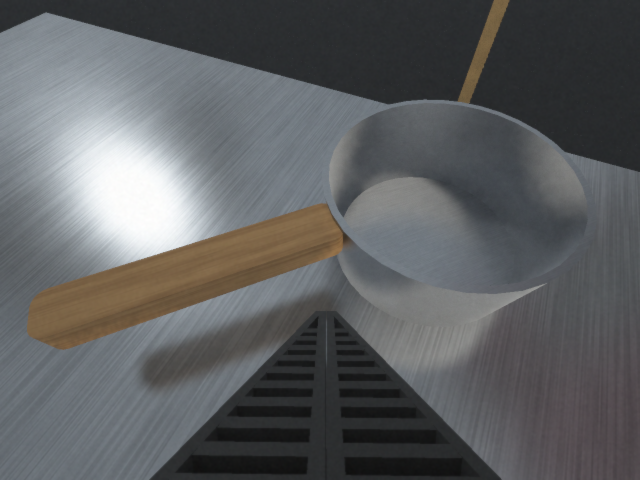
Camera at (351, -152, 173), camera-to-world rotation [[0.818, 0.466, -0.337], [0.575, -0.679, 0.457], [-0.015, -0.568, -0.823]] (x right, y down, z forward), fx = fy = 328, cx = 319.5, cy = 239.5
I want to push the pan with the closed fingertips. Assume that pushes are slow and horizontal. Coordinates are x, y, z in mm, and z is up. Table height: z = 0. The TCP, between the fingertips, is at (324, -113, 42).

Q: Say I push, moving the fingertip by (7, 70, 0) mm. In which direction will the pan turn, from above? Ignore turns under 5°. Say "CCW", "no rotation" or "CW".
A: no rotation

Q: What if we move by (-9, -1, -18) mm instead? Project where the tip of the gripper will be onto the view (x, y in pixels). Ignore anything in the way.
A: (307, 330)
